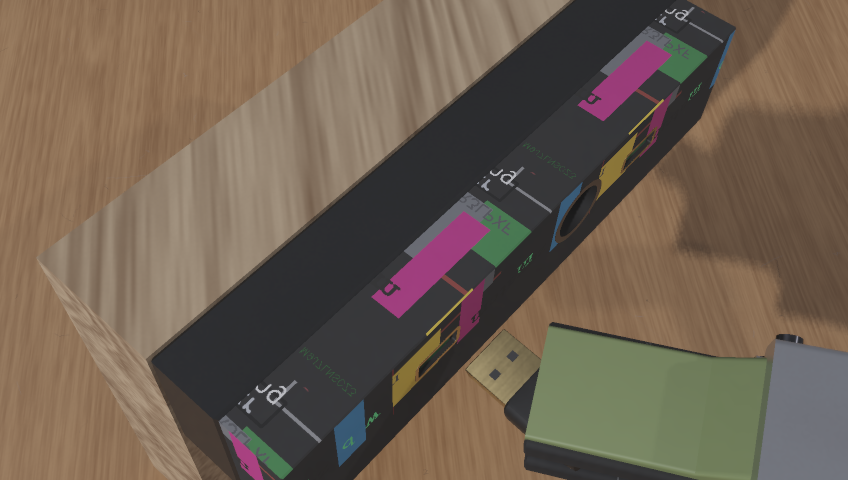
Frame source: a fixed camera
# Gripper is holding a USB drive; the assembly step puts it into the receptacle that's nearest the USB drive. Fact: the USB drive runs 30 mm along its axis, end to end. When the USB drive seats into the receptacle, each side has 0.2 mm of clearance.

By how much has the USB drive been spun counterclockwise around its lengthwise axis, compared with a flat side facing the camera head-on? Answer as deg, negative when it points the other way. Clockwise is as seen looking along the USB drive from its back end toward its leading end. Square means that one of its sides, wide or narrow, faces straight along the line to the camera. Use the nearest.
-9
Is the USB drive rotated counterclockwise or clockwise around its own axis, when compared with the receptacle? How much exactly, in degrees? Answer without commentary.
counterclockwise, 15 deg
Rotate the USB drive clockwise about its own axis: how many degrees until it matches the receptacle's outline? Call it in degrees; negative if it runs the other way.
15
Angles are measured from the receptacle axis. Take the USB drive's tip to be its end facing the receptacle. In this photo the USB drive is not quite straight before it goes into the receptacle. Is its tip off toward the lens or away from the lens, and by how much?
Away from the lens, 8°
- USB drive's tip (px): x=486, y=352
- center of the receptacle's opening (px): x=437, y=353
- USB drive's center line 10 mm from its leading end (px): x=520, y=382
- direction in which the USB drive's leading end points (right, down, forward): [-0.68, -0.55, 0.49]
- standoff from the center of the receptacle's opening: 0.84 cm
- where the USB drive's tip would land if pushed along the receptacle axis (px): x=455, y=329
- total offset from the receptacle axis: 0.65 cm
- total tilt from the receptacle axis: 8 deg
